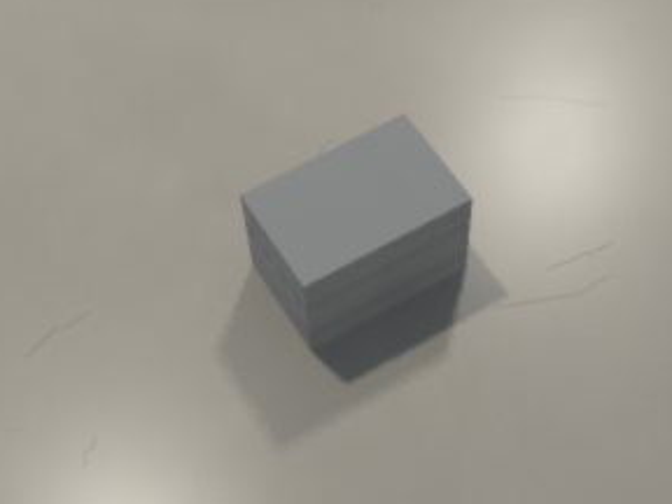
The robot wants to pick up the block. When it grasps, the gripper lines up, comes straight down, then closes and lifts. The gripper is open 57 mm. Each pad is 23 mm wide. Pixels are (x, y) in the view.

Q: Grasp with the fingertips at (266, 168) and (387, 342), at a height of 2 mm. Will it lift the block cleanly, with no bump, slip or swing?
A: Yes.
